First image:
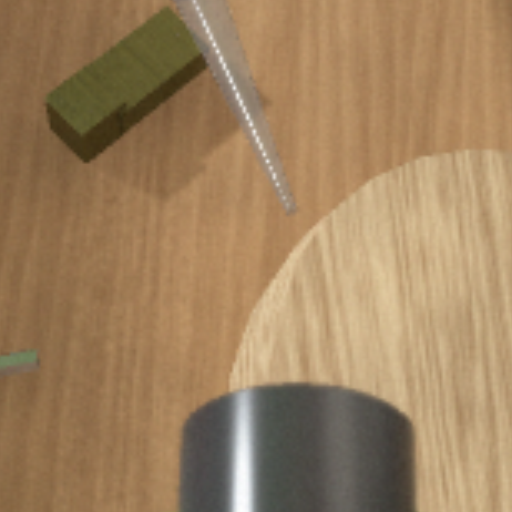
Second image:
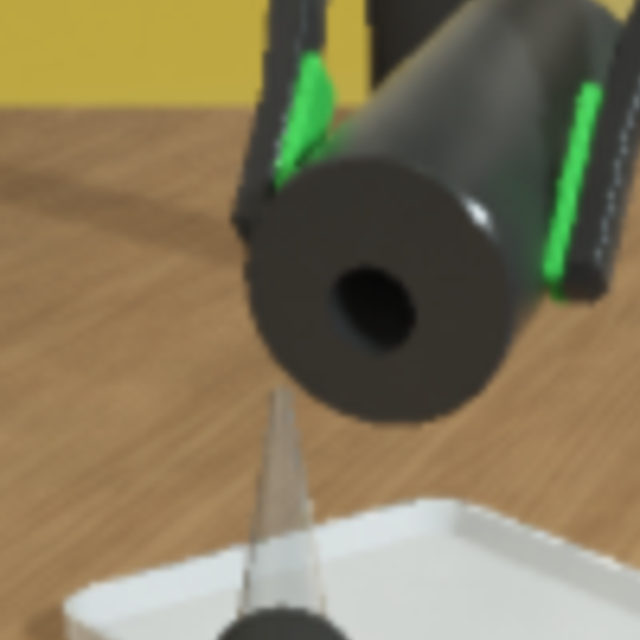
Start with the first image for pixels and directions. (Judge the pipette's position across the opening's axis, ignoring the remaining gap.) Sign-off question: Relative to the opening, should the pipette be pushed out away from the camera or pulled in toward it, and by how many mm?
Out away from the camera, 5.0 mm
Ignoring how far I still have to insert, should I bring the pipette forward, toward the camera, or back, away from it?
I should bring it back.
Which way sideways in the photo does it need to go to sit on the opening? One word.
right
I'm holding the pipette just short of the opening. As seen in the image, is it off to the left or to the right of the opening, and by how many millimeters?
To the left, 1.7 mm
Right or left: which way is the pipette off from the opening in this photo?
It's off to the left.
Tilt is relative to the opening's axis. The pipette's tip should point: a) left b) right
a
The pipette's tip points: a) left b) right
b
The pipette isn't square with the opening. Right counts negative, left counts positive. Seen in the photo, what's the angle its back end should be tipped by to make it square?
-20°
